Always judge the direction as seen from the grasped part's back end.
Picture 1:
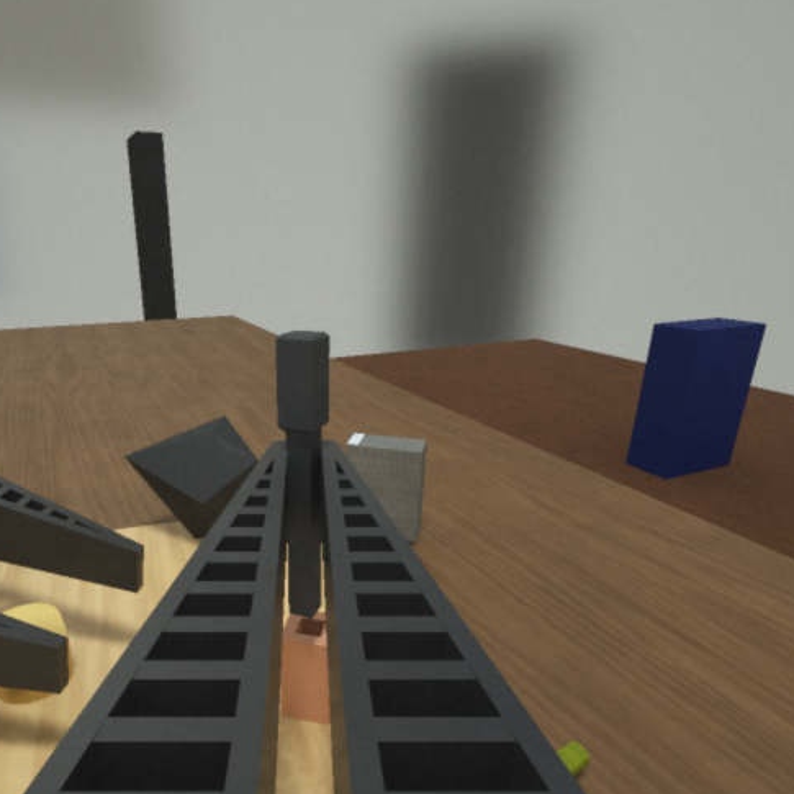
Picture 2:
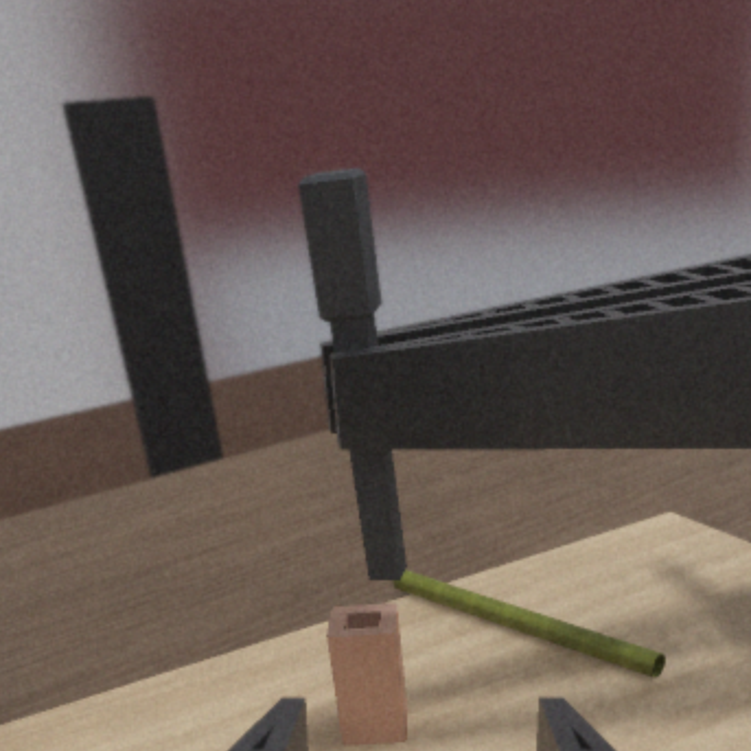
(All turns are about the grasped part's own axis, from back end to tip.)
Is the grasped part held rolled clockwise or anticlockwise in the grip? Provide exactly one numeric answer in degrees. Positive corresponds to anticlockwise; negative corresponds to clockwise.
-24
